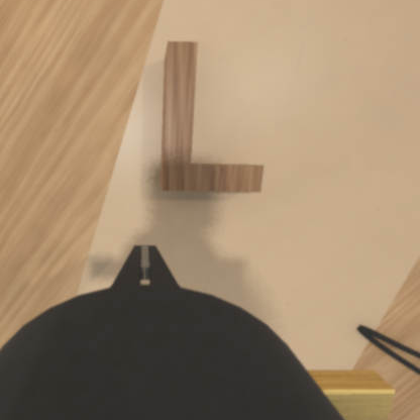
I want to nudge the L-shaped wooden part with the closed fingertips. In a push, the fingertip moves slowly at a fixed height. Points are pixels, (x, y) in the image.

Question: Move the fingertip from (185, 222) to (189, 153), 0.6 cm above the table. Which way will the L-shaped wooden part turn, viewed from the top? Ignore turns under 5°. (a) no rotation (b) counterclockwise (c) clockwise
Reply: a
